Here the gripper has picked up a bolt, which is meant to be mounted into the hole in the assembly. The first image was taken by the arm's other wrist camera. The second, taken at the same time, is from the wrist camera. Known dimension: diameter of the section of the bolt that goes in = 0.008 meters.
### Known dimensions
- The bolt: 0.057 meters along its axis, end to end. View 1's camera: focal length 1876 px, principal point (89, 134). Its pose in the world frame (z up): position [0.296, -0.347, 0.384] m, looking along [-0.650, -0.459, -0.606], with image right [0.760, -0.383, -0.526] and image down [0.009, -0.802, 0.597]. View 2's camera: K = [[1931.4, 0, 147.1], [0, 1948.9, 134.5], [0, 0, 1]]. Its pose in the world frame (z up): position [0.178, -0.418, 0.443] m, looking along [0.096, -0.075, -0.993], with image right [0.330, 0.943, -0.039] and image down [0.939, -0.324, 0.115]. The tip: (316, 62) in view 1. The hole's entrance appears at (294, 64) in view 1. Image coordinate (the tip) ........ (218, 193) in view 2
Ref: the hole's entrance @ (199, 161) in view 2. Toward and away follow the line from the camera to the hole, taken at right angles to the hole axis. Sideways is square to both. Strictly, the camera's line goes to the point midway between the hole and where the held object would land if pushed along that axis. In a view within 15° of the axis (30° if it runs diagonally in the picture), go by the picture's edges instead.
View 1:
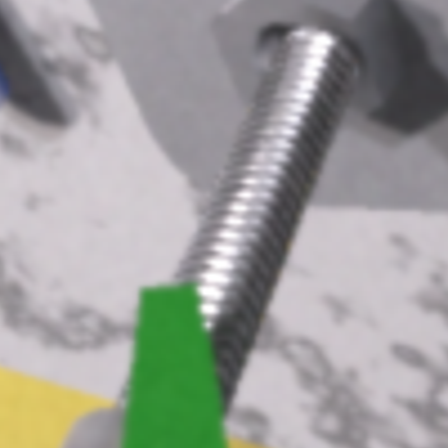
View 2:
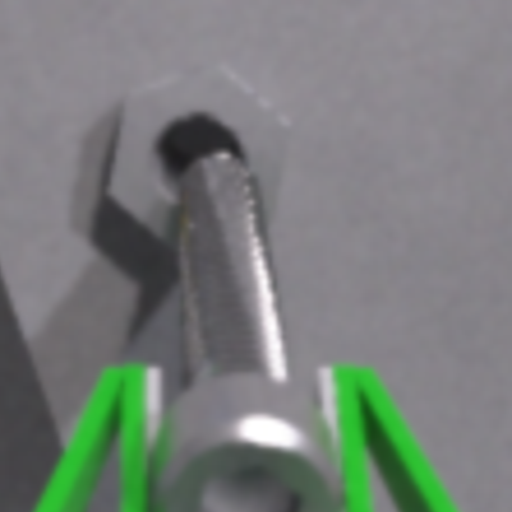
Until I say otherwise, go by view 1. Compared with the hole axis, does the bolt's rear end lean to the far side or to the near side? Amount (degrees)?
near side, 8 degrees
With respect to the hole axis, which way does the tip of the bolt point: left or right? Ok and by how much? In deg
left, 10 degrees
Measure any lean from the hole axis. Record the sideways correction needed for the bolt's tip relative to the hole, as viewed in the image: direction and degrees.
Right, 10°
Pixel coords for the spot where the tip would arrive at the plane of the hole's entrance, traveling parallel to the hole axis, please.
(321, 56)
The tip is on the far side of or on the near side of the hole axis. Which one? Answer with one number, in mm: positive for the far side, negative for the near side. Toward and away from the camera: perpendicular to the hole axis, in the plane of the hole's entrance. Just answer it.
-3.0
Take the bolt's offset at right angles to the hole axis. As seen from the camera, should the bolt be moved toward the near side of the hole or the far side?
far
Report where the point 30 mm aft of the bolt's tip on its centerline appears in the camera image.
(222, 288)
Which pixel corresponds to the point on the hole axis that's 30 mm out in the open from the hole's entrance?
(125, 275)
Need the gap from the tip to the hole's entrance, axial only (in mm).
0.9 mm
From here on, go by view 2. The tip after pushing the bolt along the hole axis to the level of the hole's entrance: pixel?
(218, 192)
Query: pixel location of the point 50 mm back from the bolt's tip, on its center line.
(244, 462)
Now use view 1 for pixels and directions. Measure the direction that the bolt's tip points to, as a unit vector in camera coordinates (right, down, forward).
[0.33, -0.61, 0.72]
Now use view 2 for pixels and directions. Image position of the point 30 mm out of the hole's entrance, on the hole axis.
(194, 212)
